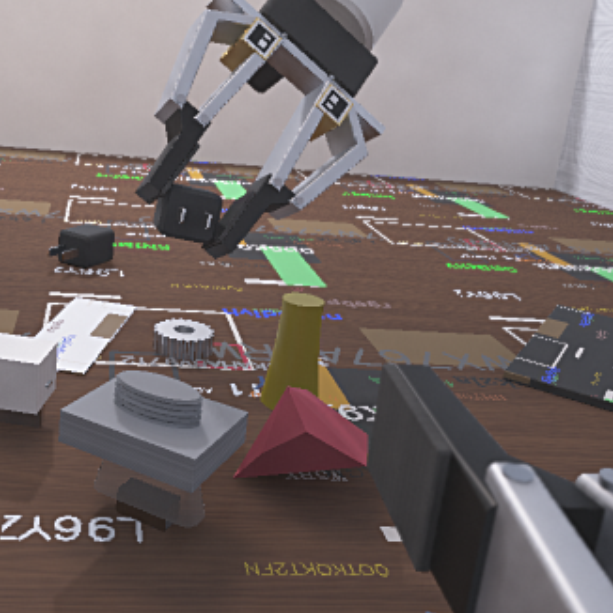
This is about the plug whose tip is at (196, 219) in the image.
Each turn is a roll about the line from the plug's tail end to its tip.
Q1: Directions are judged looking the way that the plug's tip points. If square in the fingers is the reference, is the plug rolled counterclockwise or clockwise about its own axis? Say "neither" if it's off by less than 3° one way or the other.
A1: clockwise
